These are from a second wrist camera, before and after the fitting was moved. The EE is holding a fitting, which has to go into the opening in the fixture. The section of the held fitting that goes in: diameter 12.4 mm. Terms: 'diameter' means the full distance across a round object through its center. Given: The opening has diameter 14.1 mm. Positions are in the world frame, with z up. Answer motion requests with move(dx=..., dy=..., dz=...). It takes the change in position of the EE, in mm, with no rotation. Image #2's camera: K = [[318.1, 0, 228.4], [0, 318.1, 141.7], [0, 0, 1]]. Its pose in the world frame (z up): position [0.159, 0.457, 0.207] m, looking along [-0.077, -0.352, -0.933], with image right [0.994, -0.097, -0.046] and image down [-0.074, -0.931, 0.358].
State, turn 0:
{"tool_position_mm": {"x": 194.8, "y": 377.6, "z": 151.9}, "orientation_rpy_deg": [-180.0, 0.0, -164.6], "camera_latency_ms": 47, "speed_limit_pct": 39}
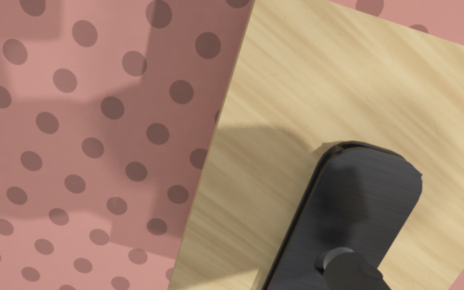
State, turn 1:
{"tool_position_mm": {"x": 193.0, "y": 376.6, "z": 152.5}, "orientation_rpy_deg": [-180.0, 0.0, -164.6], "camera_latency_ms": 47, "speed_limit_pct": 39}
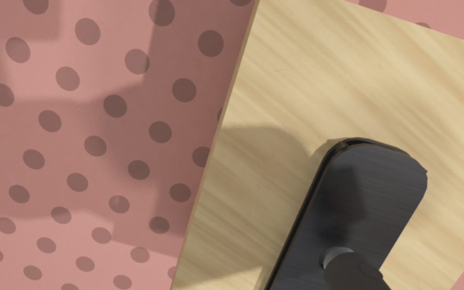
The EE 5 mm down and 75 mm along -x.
move(dx=-75.0, dy=0.0, dz=-5.0)

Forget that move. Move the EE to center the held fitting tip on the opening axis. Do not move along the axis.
move(dx=1.6, dy=-6.7, dz=0.0)

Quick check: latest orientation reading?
[-180.0, 0.0, -164.6]

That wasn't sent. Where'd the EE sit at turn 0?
{"x": 194.8, "y": 377.6, "z": 151.9}
